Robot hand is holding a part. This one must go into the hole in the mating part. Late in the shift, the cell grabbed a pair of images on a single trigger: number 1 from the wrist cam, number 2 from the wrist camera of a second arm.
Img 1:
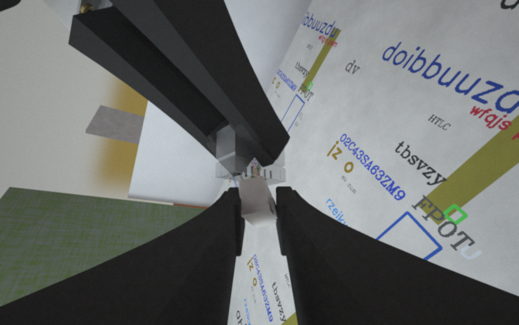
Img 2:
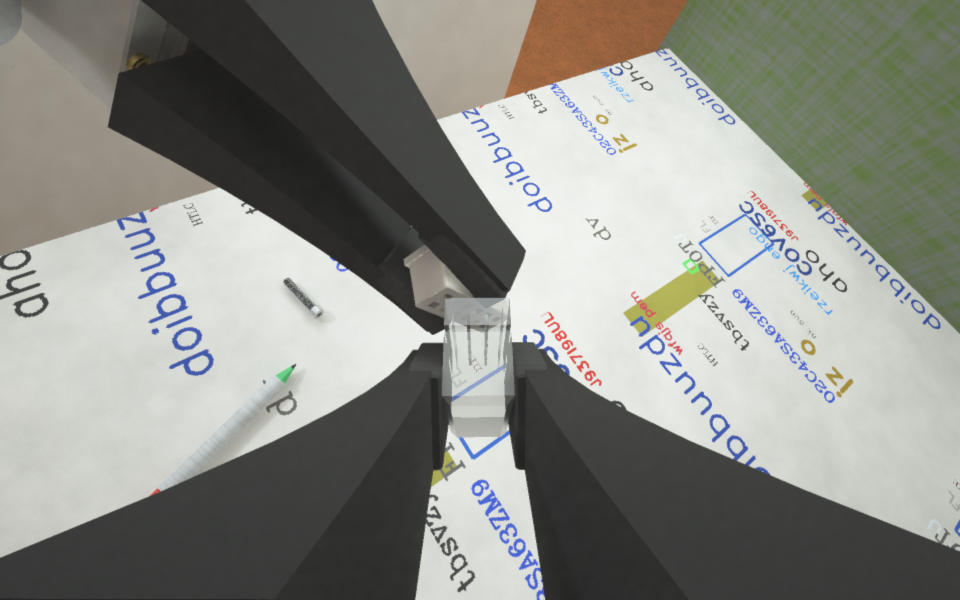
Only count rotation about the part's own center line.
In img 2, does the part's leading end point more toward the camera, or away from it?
Toward

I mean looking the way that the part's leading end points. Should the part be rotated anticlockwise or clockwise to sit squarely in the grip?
Clockwise
